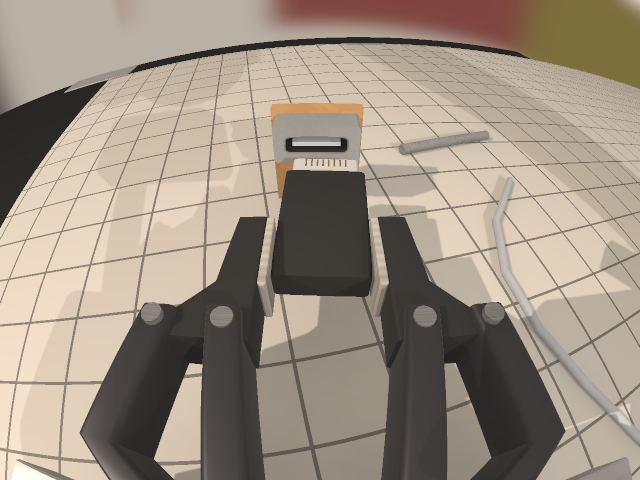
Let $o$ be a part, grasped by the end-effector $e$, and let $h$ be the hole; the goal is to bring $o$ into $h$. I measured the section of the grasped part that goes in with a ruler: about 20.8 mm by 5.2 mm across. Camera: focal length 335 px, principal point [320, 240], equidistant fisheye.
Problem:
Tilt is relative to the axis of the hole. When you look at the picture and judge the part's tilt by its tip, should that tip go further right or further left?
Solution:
The tip should go further left.
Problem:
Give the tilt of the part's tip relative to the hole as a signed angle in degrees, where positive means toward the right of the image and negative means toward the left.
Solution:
+1.7°
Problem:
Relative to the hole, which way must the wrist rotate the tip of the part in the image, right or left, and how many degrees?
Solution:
Left, 1.7 degrees
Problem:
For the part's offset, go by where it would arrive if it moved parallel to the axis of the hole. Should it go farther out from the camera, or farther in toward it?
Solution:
Farther in toward the camera, 2 mm.
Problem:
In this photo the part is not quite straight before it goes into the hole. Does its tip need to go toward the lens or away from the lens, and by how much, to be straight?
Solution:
Away from the lens, 3.9°
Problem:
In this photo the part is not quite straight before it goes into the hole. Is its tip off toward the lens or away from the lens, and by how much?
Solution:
Toward the lens, 3.9°
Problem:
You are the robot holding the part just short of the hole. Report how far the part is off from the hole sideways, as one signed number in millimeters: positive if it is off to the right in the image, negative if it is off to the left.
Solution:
+3 mm
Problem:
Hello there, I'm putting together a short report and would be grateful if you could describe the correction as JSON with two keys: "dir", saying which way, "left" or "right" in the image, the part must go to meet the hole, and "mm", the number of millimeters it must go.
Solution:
{"dir": "left", "mm": 3}
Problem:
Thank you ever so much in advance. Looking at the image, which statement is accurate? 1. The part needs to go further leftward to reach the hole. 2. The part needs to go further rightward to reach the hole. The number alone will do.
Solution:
1
